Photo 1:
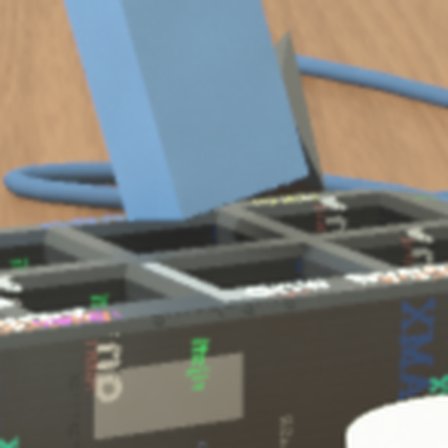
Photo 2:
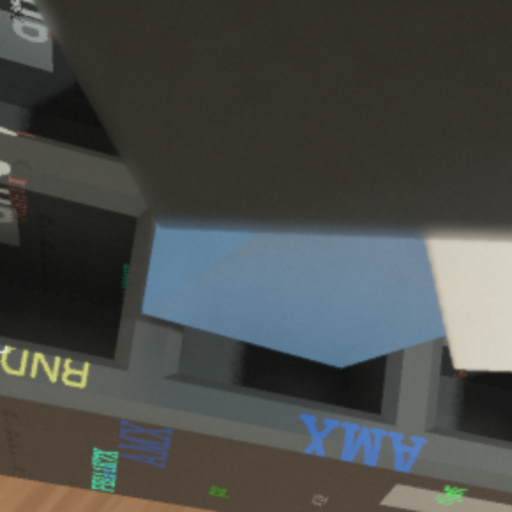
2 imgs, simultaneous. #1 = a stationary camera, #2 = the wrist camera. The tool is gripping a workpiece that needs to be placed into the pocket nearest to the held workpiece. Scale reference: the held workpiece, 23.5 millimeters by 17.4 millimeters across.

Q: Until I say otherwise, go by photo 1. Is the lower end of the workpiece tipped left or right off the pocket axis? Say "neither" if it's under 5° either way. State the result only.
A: Right
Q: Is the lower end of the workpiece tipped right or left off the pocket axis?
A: Right
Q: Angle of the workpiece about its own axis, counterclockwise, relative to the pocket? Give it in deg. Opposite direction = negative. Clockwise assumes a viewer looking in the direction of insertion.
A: 0.6
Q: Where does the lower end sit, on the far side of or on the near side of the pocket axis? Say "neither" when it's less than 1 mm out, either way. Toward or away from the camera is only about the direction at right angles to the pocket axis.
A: neither
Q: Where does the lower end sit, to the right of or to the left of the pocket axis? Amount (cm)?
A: Right, 0.6 cm
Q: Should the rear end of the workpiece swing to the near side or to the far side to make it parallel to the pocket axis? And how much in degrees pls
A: Near side, 4.4°
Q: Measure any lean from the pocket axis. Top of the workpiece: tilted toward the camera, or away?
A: Away
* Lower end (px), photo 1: [218, 198]
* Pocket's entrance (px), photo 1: [179, 231]
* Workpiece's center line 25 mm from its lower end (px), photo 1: [173, 40]
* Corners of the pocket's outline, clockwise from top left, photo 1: [82, 227], [216, 212], [276, 236], [141, 251]
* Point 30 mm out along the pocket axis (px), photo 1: [180, 38]
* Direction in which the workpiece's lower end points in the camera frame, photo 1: [0.25, 0.91, 0.34]
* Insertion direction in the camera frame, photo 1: [-0.04, 0.92, 0.40]
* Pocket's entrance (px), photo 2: [293, 319]
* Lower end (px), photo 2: [257, 267]
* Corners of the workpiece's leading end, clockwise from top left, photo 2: [167, 158], [363, 226], [340, 367], [141, 313]
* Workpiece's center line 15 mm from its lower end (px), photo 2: [302, 240]
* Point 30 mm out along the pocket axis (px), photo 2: [345, 194]
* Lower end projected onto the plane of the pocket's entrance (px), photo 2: [251, 287]
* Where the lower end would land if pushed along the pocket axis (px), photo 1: [218, 232]
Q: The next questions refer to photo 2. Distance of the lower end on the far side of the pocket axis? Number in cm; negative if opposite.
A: 0.2
